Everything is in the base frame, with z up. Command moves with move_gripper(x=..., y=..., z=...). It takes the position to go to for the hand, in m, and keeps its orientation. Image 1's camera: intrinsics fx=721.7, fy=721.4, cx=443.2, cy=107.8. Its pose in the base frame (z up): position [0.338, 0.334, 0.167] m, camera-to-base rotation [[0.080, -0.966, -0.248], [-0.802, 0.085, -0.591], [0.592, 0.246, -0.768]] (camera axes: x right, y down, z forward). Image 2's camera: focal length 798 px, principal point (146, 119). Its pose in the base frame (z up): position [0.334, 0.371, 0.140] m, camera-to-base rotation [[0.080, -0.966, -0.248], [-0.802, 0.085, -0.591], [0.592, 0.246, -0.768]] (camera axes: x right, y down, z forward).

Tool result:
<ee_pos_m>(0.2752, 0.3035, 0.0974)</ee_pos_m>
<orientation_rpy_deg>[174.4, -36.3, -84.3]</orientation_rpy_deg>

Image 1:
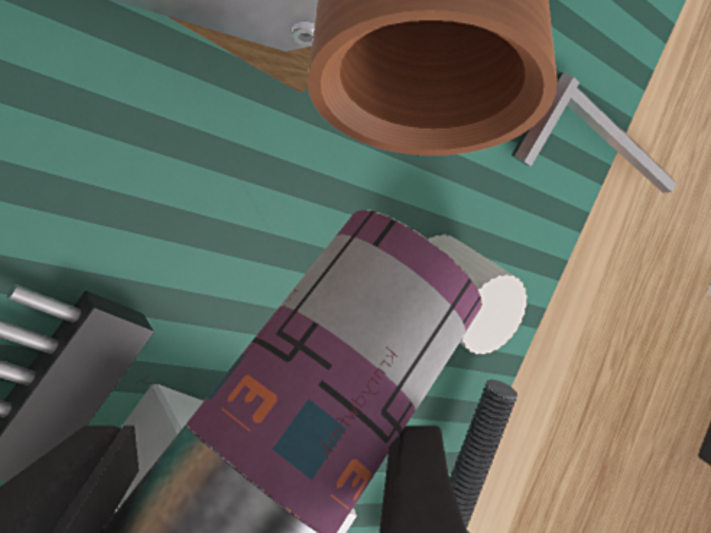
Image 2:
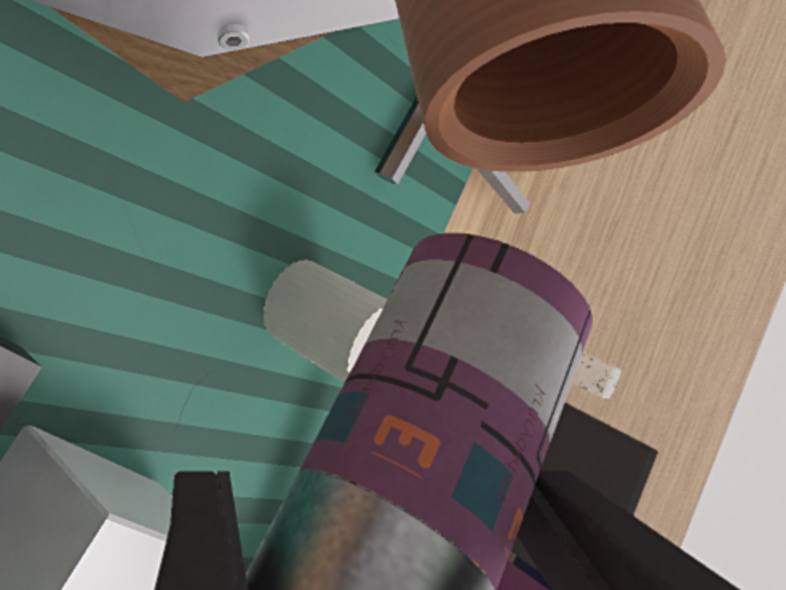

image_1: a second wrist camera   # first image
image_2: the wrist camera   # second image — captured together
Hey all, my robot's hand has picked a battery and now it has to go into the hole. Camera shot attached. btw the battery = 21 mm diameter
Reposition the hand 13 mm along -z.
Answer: move_gripper(x=0.2752, y=0.3035, z=0.0844)
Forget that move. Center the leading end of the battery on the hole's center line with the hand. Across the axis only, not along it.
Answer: move_gripper(x=0.2917, y=0.3114, z=0.1097)
